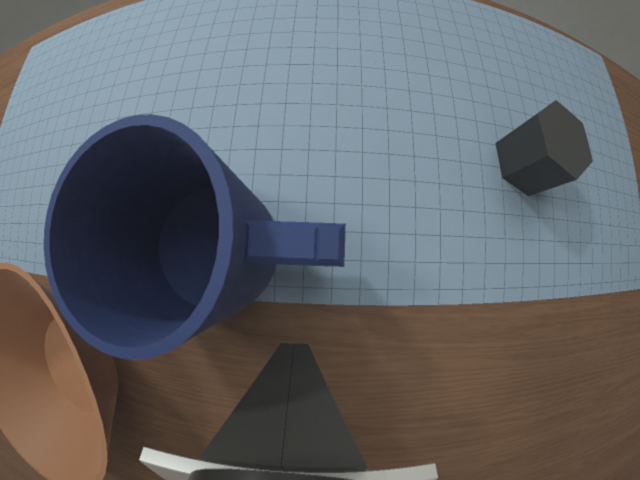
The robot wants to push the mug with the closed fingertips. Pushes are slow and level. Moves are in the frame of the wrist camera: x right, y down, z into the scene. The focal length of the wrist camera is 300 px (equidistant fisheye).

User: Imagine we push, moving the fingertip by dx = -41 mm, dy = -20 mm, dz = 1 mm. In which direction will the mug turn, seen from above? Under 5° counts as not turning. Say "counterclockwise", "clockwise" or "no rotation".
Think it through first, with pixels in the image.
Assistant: The push goes from (295, 349) to (205, 301).
In the image, it goes mostly left.
The center of mass is at (198, 244). Projected to the push's height, it's at (210, 246).
The push's line passes below the center of mass.
Pushing left, below the center of mass, turns it clockwise.
Answer: clockwise
